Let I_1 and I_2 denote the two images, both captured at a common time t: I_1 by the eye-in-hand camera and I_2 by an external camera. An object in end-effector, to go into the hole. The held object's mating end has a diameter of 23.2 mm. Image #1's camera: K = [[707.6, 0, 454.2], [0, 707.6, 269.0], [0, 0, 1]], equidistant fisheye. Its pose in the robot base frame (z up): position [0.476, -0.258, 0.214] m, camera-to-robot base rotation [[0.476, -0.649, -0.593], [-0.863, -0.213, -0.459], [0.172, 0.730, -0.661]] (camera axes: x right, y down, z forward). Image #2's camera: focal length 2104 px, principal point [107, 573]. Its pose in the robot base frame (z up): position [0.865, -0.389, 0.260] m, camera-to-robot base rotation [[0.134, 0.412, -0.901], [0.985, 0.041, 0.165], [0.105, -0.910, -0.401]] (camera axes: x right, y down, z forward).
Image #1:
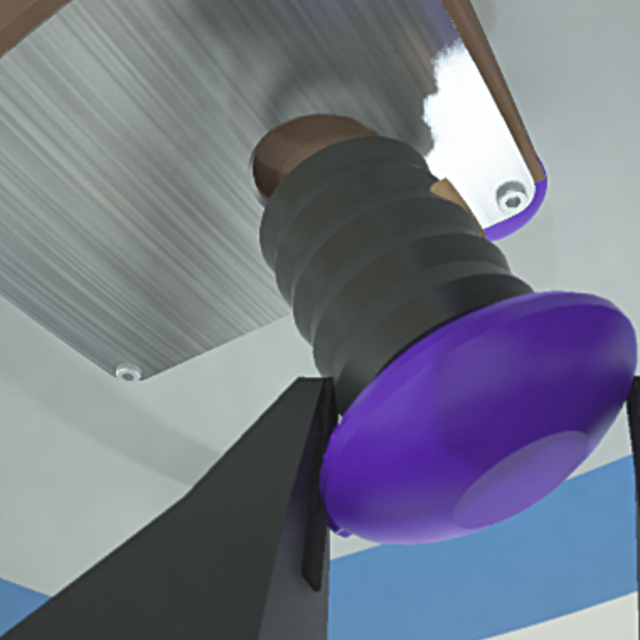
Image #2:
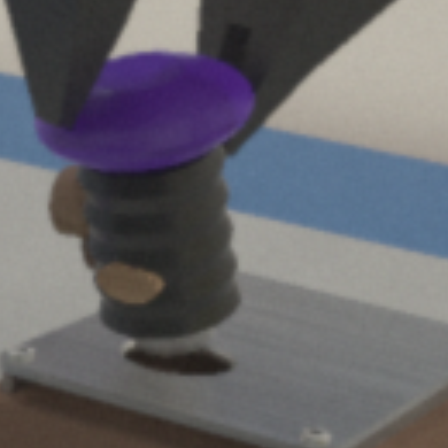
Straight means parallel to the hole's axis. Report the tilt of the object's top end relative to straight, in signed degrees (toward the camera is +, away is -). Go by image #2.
+13°
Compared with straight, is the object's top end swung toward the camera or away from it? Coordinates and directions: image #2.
The top end is swung toward the camera.
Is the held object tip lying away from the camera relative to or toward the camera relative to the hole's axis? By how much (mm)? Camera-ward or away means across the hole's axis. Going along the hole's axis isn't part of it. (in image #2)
Toward, 1.4 mm
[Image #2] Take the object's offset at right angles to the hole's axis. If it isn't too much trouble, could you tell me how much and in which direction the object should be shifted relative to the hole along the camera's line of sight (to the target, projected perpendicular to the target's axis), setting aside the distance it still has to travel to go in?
1.4 mm away from the camera
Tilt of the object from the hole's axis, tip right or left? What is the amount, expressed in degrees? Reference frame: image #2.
Right, 13°
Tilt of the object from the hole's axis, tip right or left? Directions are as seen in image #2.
Right
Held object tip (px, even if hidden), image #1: [332, 190]
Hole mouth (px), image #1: [320, 174]
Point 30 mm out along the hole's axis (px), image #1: [328, 293]
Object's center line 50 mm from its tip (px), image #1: [463, 393]
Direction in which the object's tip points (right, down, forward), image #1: [-0.47, -0.64, 0.61]
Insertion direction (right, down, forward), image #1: [-0.17, -0.73, 0.66]
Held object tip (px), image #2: [174, 335]
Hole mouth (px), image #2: [178, 356]
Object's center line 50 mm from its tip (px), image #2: [147, 139]
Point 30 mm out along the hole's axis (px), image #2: [194, 232]
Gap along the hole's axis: 5.3 mm
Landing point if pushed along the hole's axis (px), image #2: [171, 357]
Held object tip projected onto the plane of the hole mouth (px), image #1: [331, 172]
